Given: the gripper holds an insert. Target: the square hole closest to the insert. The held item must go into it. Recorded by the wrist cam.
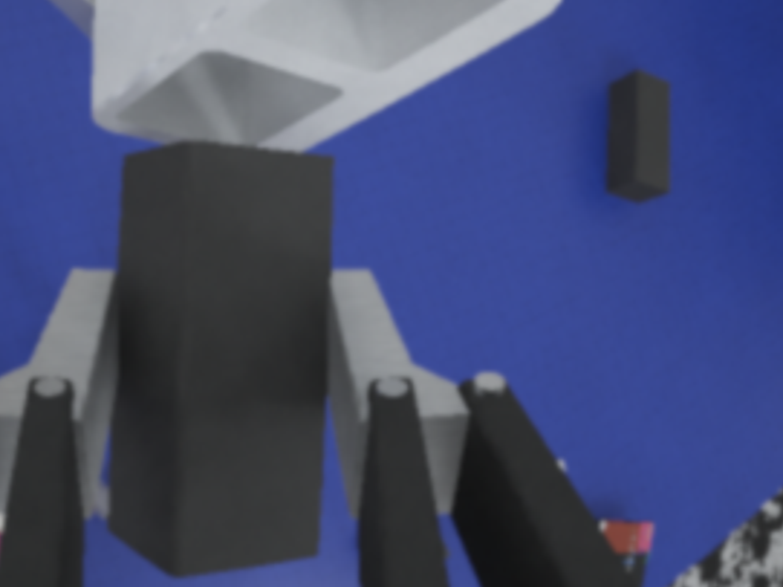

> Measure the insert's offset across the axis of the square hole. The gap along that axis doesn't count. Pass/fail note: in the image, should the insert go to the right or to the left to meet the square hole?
To the right

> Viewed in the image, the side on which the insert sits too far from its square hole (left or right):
Left

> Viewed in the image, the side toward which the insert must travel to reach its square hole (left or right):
Right

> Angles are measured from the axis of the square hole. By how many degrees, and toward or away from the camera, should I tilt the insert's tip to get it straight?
15 degrees, away from the camera.

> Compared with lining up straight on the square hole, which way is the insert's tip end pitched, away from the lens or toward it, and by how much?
Toward the lens, 15°

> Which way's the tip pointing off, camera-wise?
Toward the camera.

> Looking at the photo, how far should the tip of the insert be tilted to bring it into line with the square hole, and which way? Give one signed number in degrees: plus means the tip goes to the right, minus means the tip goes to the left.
-6°

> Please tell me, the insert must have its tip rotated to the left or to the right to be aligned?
To the left.
